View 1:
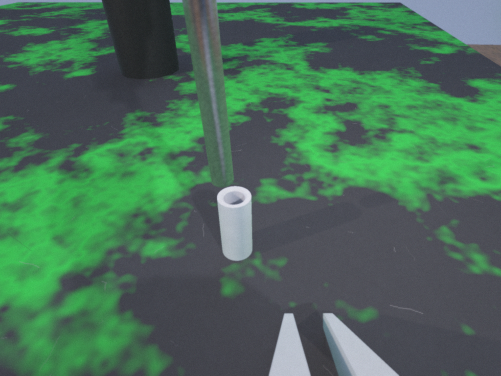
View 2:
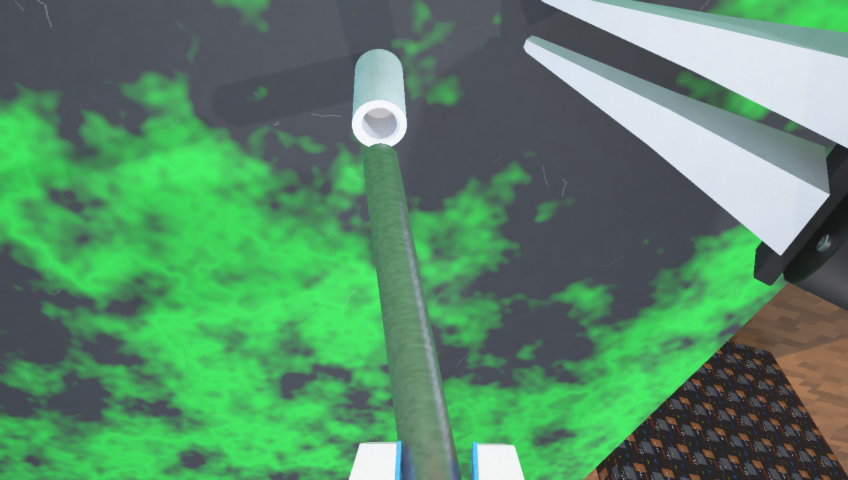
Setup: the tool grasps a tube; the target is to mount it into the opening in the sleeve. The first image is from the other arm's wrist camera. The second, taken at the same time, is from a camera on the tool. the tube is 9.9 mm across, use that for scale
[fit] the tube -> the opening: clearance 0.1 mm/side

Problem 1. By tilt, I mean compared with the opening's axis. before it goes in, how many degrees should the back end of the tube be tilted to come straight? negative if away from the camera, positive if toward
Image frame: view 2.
+2°

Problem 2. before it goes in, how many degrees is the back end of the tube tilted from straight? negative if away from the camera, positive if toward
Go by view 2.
-2°

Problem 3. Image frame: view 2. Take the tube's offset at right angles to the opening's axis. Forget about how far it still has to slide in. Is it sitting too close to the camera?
No

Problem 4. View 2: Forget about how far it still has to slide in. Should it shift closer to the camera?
Yes

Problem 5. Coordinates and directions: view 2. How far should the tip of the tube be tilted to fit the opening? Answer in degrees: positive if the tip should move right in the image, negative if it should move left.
+5°

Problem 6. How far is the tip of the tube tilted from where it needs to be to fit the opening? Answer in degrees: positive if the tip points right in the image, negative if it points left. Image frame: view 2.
-5°

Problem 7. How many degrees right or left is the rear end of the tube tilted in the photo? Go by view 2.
5° right.
